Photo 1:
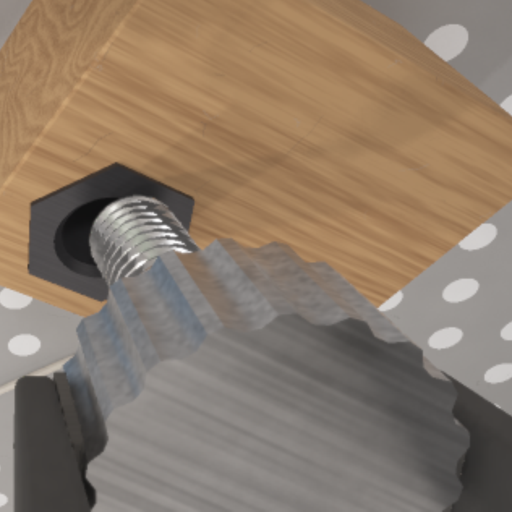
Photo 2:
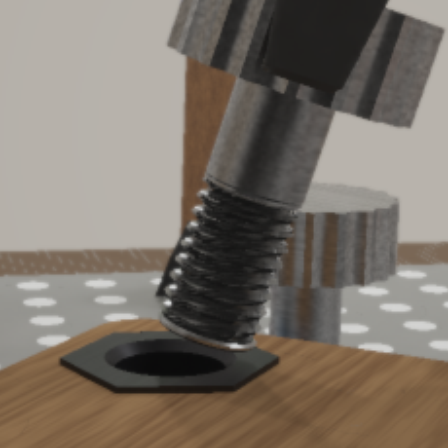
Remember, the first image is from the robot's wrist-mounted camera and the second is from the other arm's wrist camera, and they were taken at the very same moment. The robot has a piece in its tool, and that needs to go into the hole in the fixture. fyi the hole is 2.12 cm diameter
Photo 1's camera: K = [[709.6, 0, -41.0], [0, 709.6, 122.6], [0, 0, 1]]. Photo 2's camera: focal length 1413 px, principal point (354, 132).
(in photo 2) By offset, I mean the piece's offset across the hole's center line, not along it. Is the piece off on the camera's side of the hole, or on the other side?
the camera's side
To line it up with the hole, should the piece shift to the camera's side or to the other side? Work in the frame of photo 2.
the other side
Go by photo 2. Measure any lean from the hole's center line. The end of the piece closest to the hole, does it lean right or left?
It leans left.
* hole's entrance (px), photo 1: (108, 238)
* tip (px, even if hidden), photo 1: (133, 235)
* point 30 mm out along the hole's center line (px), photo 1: (138, 345)
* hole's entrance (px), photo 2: (170, 357)
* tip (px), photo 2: (205, 333)
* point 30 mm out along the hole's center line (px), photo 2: (175, 202)
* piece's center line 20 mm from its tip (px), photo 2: (238, 234)
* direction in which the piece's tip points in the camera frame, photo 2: [-0.33, 0.94, 0.08]
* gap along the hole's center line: 5.7 mm
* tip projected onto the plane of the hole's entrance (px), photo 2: (204, 362)
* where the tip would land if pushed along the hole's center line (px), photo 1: (127, 218)
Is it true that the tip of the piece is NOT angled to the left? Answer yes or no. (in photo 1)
no
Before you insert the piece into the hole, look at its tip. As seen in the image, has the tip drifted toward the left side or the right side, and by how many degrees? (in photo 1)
The left side, 6 degrees
